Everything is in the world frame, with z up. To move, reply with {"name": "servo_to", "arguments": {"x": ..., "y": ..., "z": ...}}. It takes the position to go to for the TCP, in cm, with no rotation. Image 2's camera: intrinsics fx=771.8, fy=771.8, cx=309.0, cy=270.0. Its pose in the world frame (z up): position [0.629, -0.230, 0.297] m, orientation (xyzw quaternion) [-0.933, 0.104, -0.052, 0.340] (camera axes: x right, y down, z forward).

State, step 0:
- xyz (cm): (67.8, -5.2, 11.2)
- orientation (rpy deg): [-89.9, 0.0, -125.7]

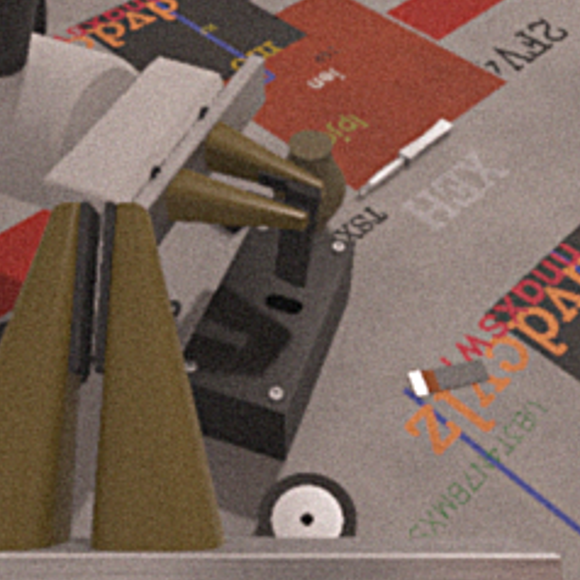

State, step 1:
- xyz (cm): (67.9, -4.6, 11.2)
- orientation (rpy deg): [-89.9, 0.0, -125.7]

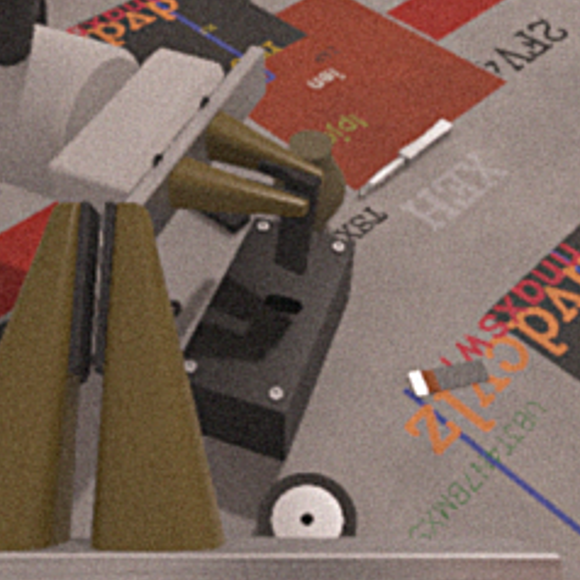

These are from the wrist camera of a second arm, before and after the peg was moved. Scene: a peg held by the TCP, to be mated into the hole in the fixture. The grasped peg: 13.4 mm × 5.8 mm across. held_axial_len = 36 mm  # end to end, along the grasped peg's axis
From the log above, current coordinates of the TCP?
(67.9, -4.6, 11.2)
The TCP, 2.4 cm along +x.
{"name": "servo_to", "arguments": {"x": 70.3, "y": -4.6, "z": 11.2}}
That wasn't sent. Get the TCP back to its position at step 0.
{"name": "servo_to", "arguments": {"x": 67.8, "y": -5.2, "z": 11.2}}
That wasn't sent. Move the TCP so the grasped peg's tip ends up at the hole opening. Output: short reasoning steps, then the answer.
Now at (67.9, -4.6, 11.2)
Move by (-0.3, -0.3, -1.7)
x: 67.9 - 0.3 = 67.6
y: -4.6 - 0.3 = -4.9
z: 11.2 - 1.7 = 9.5
Answer: {"name": "servo_to", "arguments": {"x": 67.6, "y": -4.9, "z": 9.5}}
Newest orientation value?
[-89.9, 0.0, -125.7]
